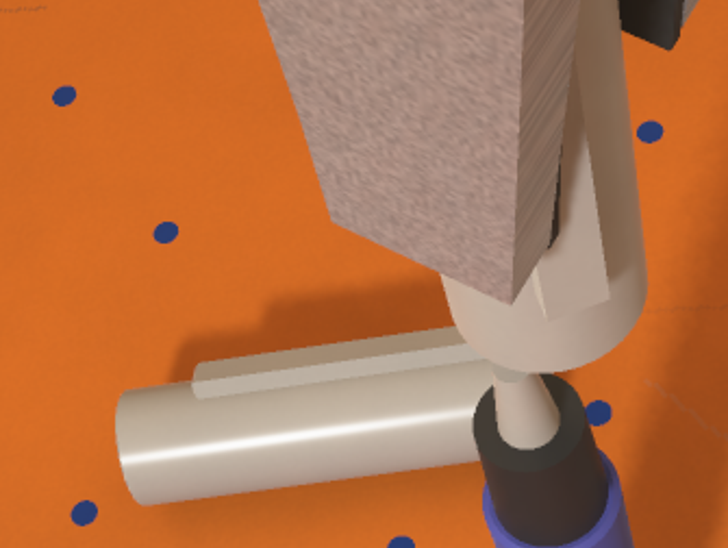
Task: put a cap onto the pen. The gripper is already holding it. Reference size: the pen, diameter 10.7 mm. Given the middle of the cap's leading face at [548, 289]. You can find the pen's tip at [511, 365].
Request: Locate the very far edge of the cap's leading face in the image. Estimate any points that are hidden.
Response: [526, 210]
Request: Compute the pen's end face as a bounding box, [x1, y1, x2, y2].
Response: [492, 347, 531, 383]
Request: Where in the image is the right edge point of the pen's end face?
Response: [531, 360]
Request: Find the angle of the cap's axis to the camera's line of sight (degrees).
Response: 34.3°
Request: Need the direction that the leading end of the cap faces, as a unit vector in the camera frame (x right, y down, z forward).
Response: [0.14, 0.42, 0.90]
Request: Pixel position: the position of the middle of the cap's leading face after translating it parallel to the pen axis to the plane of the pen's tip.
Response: [562, 346]
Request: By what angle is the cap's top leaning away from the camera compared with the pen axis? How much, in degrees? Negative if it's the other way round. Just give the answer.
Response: +1.8
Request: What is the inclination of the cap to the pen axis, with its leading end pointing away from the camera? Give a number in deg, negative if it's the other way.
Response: -1.8
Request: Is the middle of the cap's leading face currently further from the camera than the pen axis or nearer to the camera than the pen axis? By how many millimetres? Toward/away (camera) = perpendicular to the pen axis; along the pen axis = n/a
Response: 0 mm
